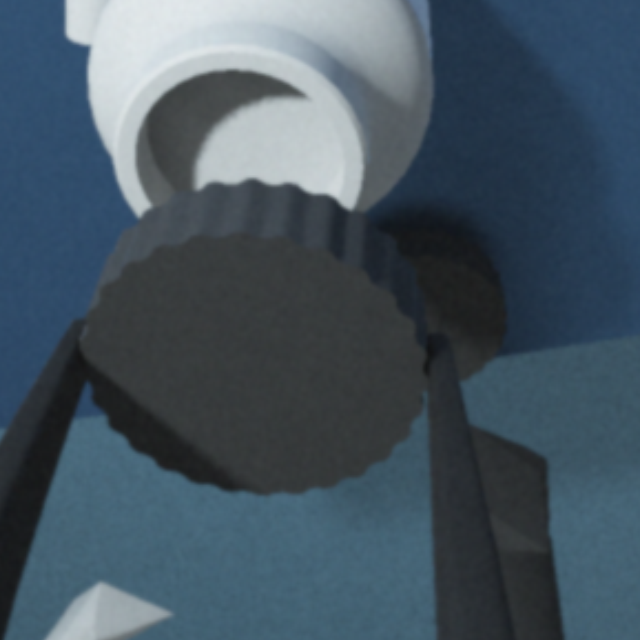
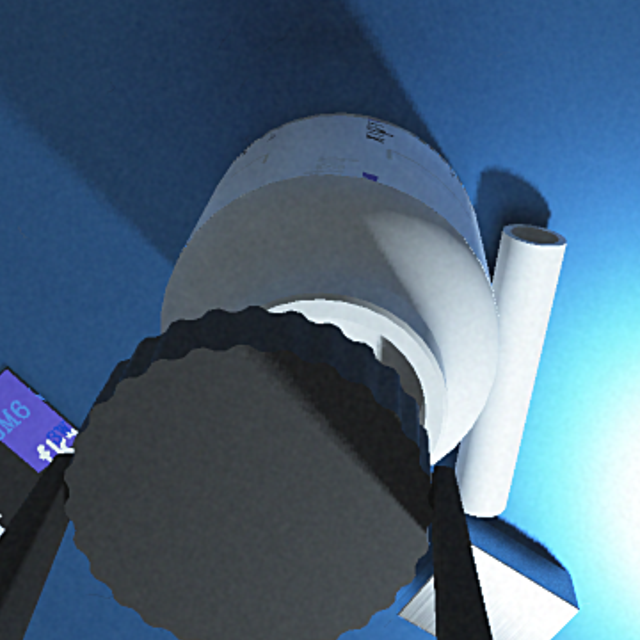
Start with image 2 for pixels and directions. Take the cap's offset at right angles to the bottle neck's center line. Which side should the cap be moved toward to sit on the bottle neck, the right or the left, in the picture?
right

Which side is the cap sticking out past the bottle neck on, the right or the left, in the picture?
left

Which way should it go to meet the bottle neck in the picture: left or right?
Right

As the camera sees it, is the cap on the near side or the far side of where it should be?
the near side

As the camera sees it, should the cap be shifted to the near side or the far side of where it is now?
the far side

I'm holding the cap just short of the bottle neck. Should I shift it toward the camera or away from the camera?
I should shift it away from the camera.
